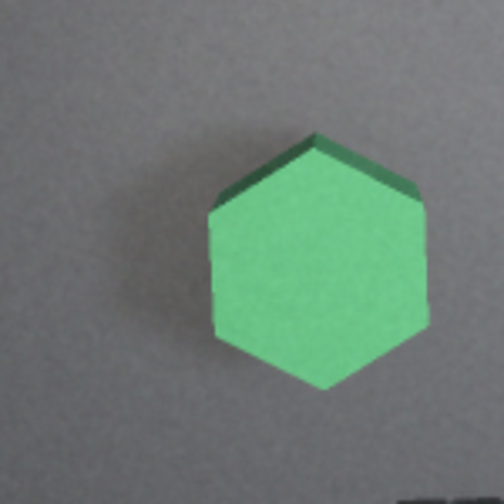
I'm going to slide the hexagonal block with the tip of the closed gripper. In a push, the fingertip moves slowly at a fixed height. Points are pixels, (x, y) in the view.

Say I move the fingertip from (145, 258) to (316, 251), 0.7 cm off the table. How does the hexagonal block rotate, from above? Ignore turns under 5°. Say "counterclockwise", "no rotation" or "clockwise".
no rotation
